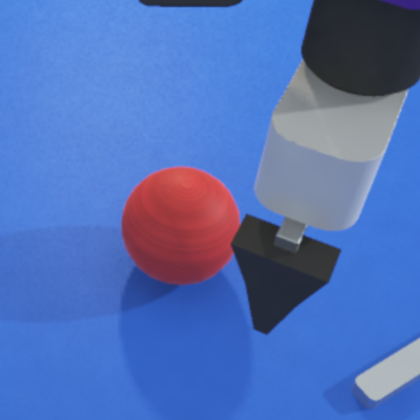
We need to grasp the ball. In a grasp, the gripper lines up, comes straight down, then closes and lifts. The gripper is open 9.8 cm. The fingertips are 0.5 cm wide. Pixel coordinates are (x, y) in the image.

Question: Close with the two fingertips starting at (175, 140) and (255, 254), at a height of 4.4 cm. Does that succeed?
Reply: No
